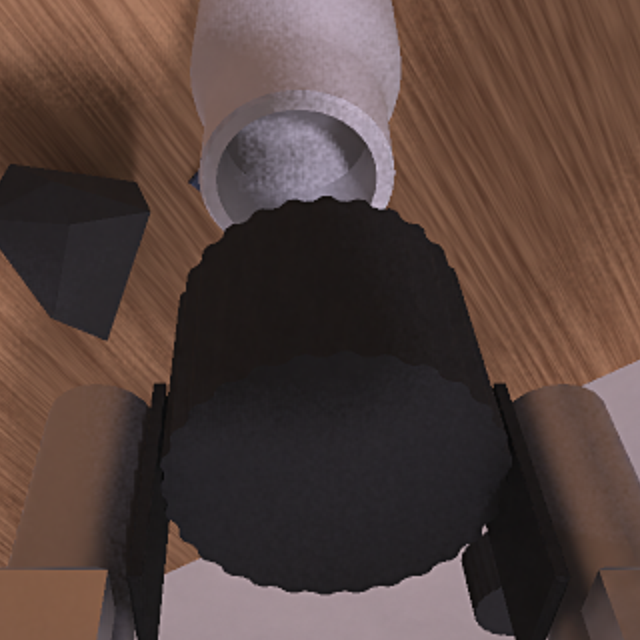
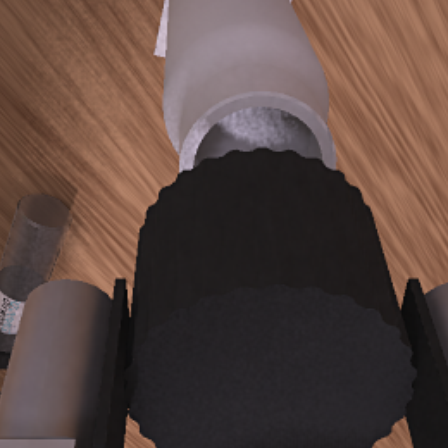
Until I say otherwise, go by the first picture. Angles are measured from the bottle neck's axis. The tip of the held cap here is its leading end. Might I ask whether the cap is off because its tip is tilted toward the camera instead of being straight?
No
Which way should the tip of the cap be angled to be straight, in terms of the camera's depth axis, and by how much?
Toward the camera, 7°
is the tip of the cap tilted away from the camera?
yes
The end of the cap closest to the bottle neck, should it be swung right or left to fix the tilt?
It should be swung right.
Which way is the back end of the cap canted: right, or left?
It's canted right.
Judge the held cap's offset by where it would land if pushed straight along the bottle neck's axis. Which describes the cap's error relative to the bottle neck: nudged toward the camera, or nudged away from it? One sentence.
It's nudged away from the camera.
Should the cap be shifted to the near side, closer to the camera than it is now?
Yes
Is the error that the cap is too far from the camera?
Yes
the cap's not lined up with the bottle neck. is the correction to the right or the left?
to the left
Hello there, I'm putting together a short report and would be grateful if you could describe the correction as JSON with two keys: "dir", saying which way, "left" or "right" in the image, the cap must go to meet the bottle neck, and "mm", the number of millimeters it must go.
{"dir": "left", "mm": 3}
